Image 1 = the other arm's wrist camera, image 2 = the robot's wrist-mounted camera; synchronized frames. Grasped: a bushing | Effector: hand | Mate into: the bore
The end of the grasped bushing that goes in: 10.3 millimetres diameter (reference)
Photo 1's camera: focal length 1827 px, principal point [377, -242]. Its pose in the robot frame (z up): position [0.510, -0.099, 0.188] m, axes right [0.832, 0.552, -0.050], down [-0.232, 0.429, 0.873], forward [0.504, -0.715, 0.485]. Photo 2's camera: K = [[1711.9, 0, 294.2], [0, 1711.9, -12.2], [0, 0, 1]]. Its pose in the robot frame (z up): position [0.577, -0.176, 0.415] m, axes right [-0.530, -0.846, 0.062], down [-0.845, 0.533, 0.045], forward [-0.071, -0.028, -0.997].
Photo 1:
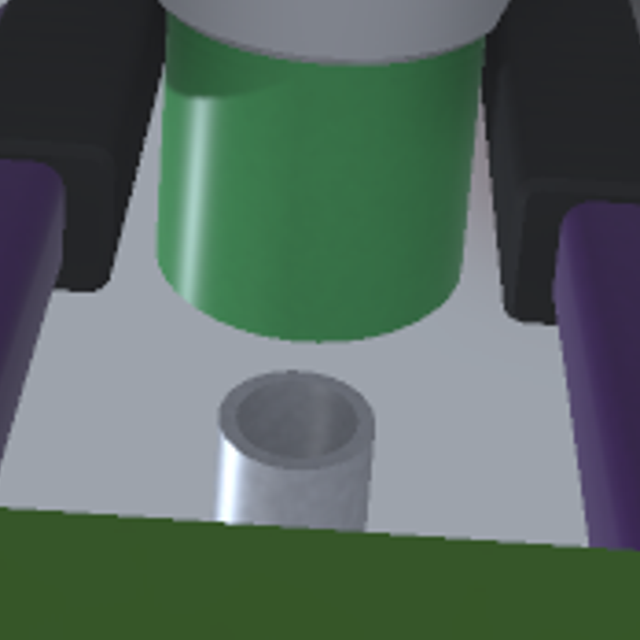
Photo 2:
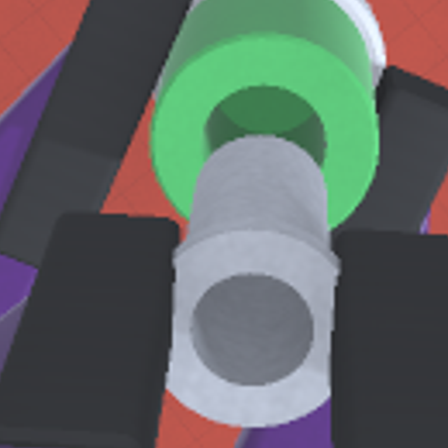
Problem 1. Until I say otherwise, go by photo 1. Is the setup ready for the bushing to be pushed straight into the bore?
Yes. It's lined up and straight, so guide it straight in.
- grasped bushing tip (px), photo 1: [297, 418]
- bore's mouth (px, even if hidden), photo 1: [309, 256]
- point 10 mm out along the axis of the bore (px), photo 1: [299, 392]
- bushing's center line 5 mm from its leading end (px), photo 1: [292, 483]
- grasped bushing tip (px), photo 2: [260, 198]
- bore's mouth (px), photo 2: [264, 144]
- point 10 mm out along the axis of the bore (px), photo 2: [261, 188]
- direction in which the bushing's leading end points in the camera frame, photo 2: [0.00, -0.26, 0.97]
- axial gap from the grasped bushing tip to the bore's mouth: 11.9 mm
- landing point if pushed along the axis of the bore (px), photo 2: [264, 144]
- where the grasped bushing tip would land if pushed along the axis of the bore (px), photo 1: [309, 256]
